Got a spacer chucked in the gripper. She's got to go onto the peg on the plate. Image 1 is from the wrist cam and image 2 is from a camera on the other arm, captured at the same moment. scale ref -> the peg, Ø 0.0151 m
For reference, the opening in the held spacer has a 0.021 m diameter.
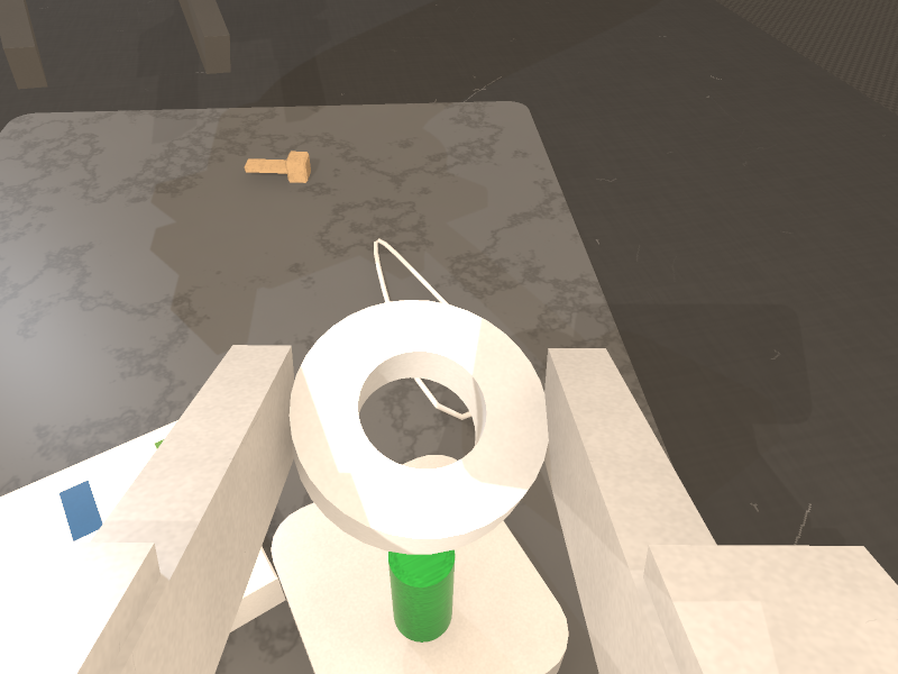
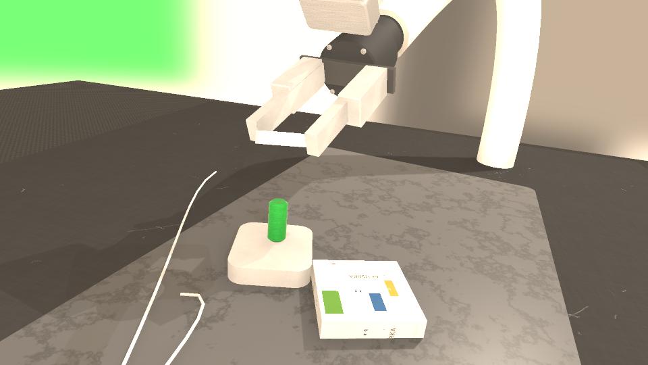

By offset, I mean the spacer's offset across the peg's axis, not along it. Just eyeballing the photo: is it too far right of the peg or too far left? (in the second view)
It's too far right.
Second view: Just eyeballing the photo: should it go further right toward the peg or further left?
It should go further left.
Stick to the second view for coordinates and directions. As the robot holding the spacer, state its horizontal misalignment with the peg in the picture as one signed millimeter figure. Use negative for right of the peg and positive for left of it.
-1.2 mm
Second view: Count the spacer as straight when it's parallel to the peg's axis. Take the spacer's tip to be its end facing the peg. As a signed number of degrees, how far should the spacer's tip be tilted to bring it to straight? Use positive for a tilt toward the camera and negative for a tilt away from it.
-16°
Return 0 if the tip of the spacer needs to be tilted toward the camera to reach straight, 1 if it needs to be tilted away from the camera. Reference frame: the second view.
1
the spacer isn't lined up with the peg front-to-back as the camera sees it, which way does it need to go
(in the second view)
forward, toward the camera
